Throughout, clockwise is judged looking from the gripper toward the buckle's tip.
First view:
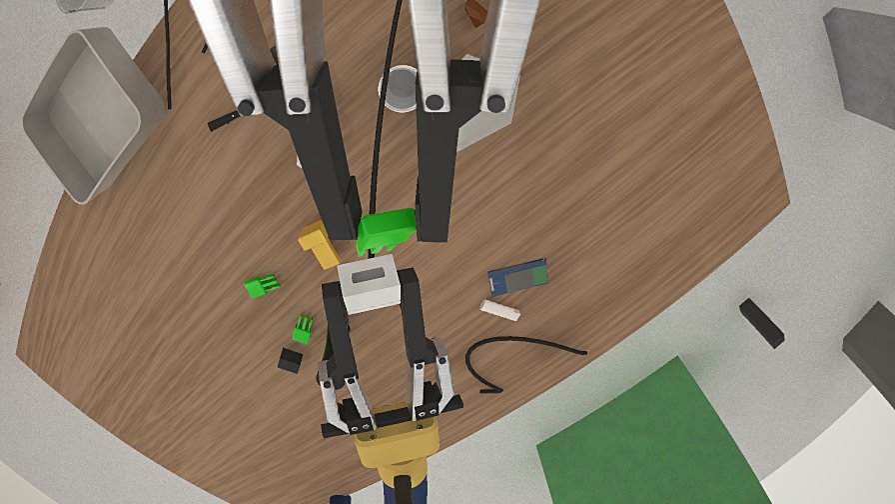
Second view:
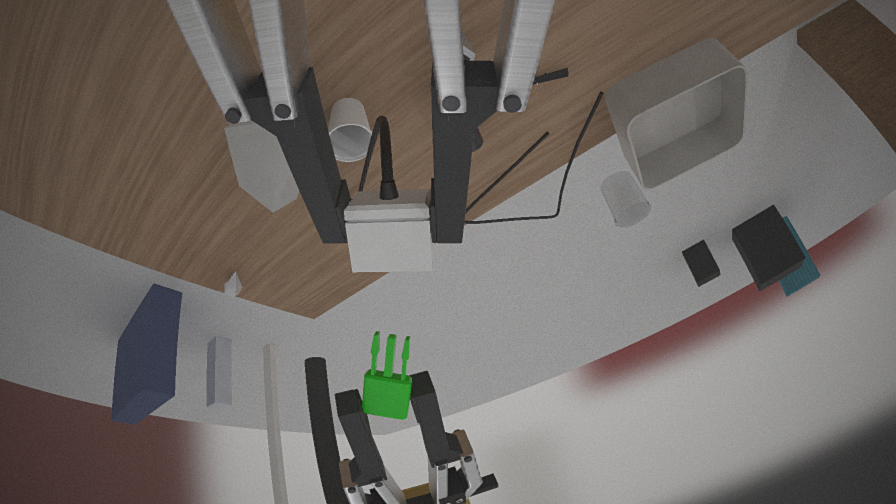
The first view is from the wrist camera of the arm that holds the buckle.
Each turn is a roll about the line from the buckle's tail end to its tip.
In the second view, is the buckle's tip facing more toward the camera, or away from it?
Toward
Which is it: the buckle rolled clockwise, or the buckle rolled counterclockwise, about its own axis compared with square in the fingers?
Counterclockwise
